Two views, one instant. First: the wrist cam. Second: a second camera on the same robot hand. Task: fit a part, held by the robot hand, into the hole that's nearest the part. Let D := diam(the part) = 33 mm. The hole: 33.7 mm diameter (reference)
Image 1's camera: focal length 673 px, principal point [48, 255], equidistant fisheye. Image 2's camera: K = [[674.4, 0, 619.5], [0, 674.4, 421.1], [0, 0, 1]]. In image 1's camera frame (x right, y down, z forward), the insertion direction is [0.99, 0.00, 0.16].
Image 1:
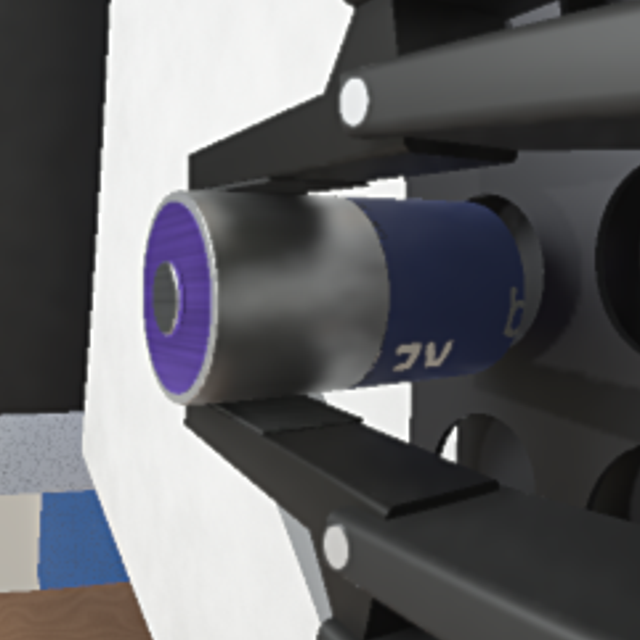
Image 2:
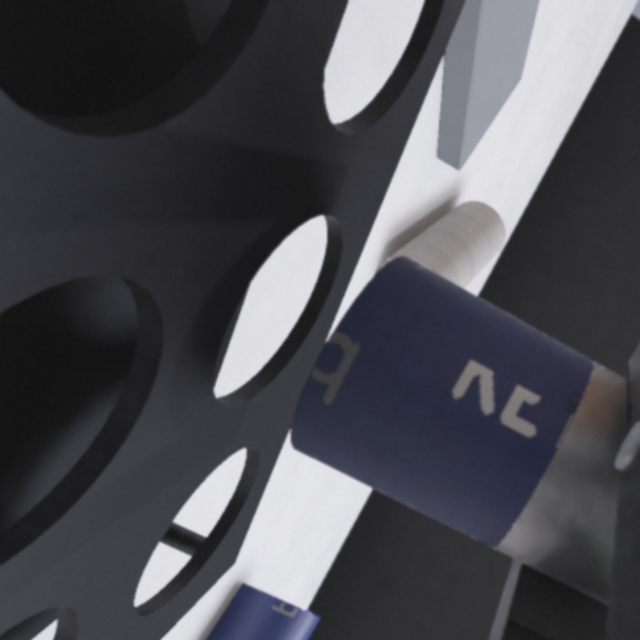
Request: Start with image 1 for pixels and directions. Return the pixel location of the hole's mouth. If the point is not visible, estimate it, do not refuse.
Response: [484, 273]

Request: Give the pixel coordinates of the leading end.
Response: [463, 288]

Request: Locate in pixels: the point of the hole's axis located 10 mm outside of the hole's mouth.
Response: [452, 274]

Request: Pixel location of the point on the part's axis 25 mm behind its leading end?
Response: [364, 292]

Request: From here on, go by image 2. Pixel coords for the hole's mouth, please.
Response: [284, 312]

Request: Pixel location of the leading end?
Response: [352, 352]

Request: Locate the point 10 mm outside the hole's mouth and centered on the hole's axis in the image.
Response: [343, 343]

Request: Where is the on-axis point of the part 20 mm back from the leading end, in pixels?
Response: [472, 415]

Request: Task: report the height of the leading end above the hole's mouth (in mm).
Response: 13.5

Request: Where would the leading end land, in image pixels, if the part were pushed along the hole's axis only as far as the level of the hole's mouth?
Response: [267, 307]

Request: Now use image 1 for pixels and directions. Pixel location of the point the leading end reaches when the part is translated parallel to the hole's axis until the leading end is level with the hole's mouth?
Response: [507, 286]

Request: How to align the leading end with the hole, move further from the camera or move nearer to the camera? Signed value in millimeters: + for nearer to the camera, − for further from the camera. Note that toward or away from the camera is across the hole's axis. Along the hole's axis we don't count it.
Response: -6.8

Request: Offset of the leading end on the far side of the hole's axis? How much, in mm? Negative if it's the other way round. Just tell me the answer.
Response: -6.8

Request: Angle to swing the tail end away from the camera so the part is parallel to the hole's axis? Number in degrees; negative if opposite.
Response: 0

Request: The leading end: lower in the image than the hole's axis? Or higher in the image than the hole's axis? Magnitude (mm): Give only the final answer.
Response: 2.7 mm lower

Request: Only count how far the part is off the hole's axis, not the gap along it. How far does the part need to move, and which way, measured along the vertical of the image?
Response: 2.7 mm toward the top
